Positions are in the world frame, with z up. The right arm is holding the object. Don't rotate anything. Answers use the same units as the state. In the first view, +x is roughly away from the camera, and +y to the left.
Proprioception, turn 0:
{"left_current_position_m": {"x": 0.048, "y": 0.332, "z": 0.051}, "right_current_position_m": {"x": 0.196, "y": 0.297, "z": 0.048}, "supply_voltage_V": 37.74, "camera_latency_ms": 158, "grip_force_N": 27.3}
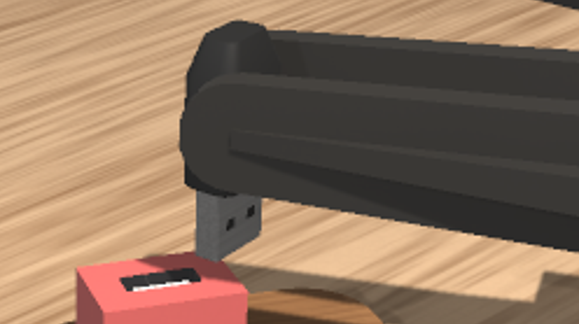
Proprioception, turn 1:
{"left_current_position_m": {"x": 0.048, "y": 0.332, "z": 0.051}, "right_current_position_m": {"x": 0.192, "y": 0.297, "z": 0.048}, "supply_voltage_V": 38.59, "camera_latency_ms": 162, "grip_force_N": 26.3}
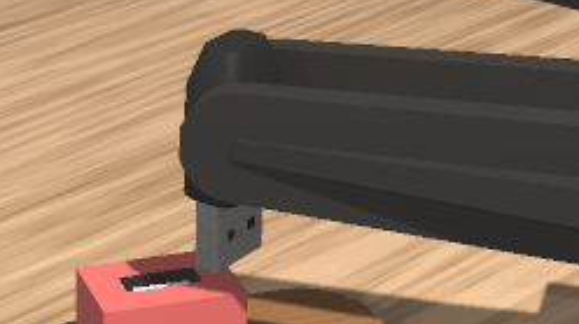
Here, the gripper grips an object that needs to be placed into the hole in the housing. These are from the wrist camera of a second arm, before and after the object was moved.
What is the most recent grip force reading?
26.3 N
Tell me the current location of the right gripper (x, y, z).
{"x": 0.192, "y": 0.297, "z": 0.048}
